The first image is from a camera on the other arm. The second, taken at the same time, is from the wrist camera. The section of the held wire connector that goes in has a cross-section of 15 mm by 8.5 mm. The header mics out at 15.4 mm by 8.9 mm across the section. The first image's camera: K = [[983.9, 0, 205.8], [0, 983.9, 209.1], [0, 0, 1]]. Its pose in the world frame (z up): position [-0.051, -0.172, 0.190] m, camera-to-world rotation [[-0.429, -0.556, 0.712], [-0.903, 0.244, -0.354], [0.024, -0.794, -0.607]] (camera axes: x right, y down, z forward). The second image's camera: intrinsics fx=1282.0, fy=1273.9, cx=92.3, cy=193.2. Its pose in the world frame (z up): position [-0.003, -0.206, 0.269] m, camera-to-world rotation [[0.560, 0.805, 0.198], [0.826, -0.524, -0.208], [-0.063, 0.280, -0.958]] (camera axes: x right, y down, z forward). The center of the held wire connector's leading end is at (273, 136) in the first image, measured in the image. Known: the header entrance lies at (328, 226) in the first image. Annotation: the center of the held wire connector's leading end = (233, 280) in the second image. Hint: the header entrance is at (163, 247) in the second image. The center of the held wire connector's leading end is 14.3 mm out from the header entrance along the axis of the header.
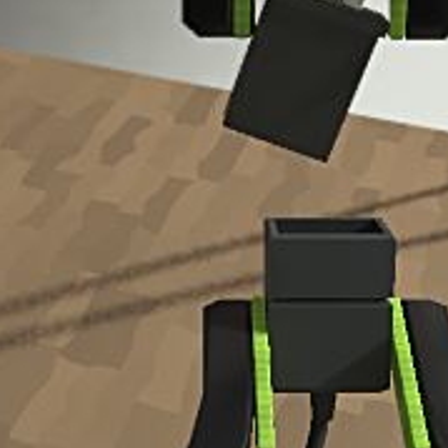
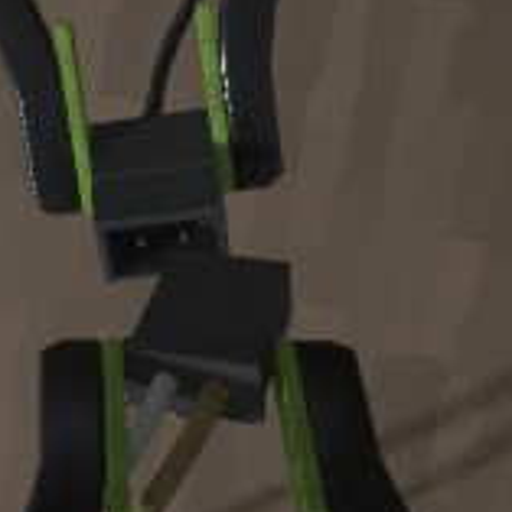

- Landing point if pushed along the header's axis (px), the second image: (221, 208)

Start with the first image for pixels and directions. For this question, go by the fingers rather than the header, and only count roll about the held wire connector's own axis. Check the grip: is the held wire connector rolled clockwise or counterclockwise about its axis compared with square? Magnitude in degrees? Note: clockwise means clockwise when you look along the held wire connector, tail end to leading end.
Counterclockwise, 8.3 degrees

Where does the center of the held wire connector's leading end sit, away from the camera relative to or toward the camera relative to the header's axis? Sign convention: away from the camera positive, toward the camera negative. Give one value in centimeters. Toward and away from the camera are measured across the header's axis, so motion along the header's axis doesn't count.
-0.7

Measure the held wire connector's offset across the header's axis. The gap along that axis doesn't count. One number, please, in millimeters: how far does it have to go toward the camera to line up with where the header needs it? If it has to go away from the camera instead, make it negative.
-7 mm
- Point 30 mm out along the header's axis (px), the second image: (180, 412)
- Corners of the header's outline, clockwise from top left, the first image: (274, 219), (375, 219), (385, 234), (278, 234)
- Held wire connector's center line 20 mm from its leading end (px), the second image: (191, 384)
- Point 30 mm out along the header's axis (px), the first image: (334, 20)
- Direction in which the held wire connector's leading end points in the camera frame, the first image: [-0.33, 0.88, 0.34]

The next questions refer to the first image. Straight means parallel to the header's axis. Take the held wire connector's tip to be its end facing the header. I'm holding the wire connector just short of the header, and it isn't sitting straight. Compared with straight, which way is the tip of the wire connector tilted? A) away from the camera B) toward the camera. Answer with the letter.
A

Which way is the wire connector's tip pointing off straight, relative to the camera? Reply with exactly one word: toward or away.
away
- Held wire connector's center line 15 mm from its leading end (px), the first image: (313, 35)
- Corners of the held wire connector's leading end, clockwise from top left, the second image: (174, 247), (290, 260), (292, 313), (179, 299)
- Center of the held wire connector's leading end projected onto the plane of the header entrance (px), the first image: (272, 236)

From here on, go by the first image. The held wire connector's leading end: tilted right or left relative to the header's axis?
Left

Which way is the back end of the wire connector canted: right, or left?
It's canted right.

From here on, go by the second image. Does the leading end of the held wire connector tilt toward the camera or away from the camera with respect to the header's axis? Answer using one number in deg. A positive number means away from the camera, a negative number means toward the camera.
+7.3
